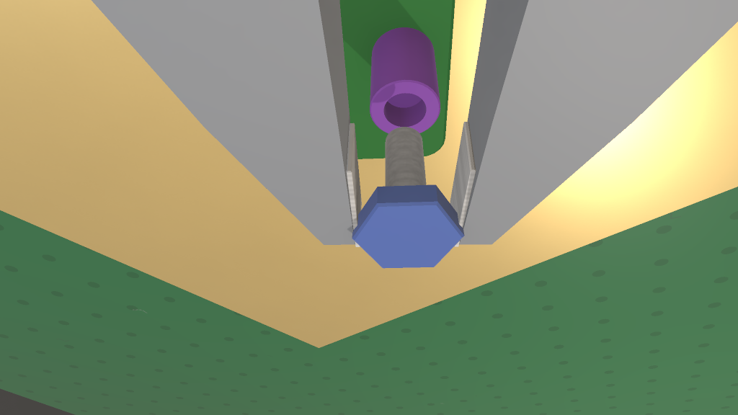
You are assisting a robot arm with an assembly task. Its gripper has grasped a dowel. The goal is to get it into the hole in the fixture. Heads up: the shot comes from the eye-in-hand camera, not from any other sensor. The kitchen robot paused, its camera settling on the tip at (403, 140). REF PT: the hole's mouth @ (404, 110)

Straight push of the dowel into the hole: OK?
Not yet. Swing the dowel's back end 5 deg away from the camera, pivoting on its tip. Move the dowel 1 mm toward the camera. Then push it straight in.

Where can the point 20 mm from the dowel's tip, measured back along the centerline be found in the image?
(405, 192)

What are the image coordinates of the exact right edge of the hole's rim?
(426, 109)

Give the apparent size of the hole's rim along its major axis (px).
42

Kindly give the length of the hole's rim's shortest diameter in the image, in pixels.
34

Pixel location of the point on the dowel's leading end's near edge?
(403, 127)

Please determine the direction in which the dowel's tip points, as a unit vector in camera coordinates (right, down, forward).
[0.03, -0.70, 0.71]

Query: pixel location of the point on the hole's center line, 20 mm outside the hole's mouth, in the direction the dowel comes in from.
(406, 162)

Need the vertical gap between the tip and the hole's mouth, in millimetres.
10

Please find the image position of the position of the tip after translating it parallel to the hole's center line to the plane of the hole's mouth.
(402, 114)

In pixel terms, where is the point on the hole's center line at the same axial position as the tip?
(405, 136)
